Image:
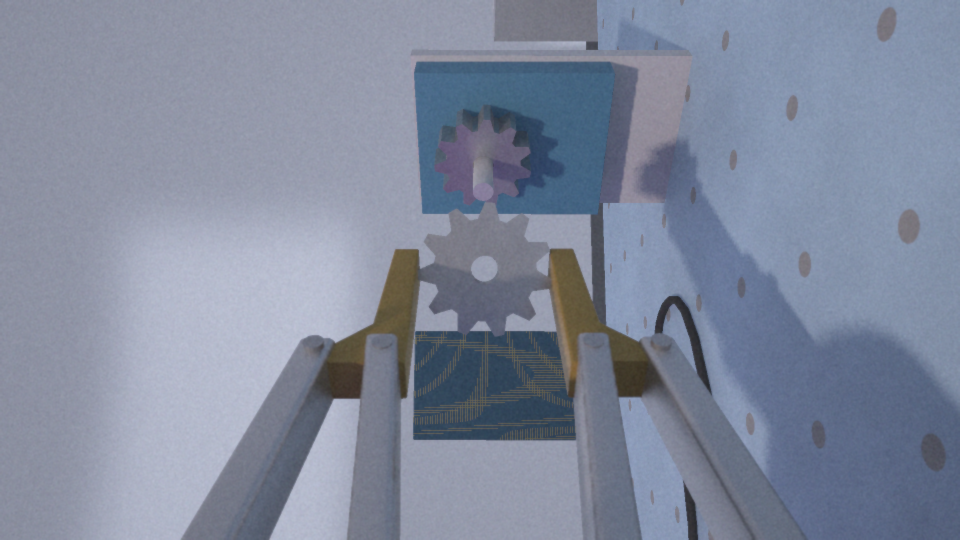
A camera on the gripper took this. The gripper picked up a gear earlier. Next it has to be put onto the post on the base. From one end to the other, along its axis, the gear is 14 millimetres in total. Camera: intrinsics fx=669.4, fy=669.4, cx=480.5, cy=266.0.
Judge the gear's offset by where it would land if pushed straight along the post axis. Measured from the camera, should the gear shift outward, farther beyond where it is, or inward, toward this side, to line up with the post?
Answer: Outward
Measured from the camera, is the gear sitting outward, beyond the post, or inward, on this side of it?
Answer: Inward
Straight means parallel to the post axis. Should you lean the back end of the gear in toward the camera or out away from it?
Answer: away
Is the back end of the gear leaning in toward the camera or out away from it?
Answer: toward
